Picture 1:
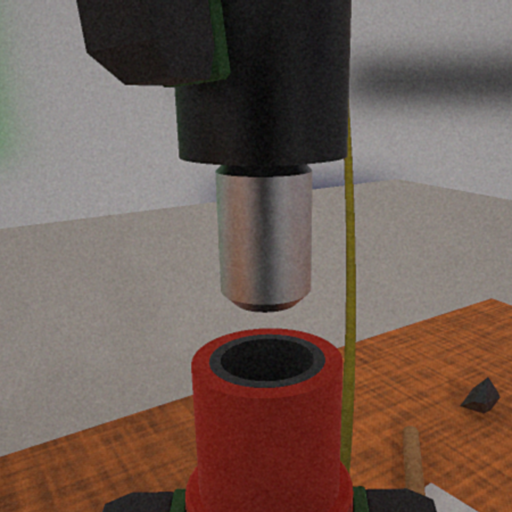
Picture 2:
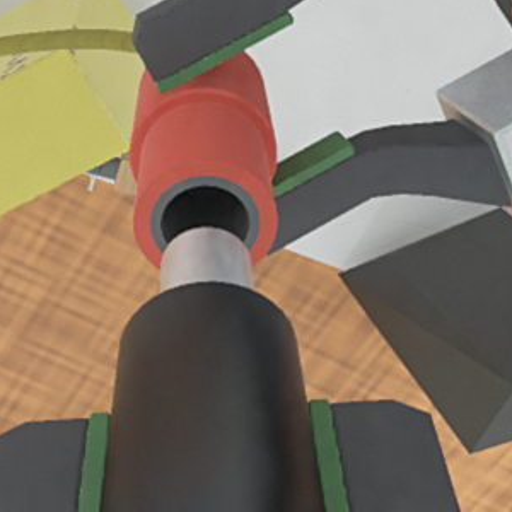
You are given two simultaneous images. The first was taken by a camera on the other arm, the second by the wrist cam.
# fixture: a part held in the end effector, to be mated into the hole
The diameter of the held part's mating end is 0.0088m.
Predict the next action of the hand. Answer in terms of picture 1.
It's lined up and straight, so guide it straight in.
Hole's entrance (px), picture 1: (267, 358)
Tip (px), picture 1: (266, 300)
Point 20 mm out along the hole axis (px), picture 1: (263, 159)
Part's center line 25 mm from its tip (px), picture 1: (261, 22)
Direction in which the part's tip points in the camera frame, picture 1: [0.00, 0.95, 0.31]
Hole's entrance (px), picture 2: (205, 224)
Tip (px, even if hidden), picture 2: (206, 258)
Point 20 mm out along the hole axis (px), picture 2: (208, 352)
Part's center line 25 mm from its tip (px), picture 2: (211, 461)
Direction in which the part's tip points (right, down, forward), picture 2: [-0.04, -0.40, 0.91]
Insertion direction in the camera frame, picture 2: [-0.04, -0.40, 0.91]
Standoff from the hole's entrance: 6.3 mm
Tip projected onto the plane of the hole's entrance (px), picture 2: (205, 224)
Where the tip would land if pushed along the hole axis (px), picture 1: (267, 358)
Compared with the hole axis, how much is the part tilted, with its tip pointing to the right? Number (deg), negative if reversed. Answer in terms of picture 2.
0
